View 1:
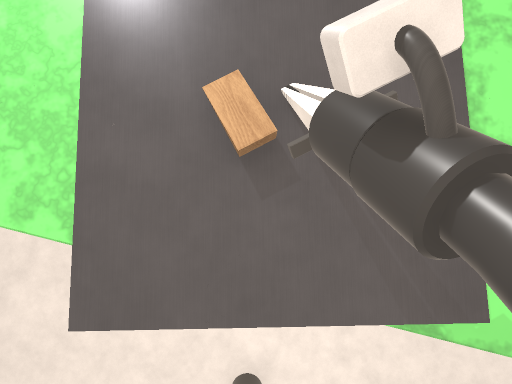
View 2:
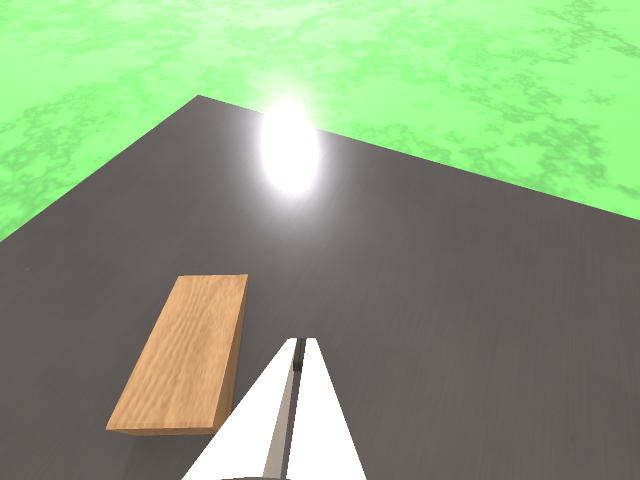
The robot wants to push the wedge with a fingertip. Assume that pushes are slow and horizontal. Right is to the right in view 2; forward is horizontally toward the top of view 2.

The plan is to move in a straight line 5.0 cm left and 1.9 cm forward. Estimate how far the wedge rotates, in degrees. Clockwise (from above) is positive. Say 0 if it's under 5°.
-29

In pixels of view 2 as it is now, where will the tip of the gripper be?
(214, 308)

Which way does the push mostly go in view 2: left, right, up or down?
left

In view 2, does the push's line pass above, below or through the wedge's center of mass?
Above it

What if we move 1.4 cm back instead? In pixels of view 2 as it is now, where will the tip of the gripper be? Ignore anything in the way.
(301, 369)

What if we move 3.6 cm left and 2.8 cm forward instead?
(241, 293)

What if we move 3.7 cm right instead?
(371, 342)

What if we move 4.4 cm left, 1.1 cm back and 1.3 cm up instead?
(206, 355)

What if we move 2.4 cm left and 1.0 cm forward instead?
(258, 324)

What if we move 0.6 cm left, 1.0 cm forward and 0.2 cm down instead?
(291, 324)
